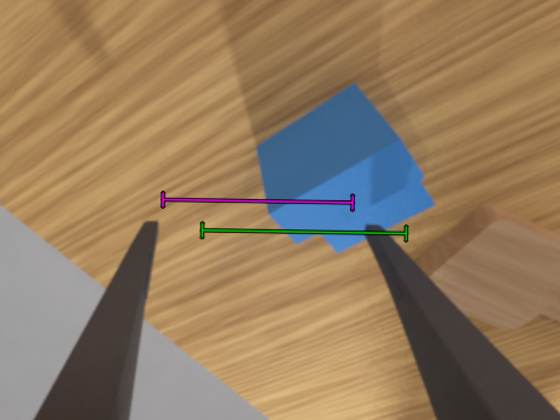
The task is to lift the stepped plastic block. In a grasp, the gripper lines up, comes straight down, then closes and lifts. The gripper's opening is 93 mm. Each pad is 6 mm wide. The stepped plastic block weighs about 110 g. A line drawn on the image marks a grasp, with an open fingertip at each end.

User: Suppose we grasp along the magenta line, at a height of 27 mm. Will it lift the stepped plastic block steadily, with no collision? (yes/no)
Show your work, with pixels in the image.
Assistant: Open fingertips: (163, 199) and (352, 202)
Way in: clear.
The fingers overlap it by 27 mm from their tips.
They only catch its edge, so the first finger pushes it aside.
Answer: no
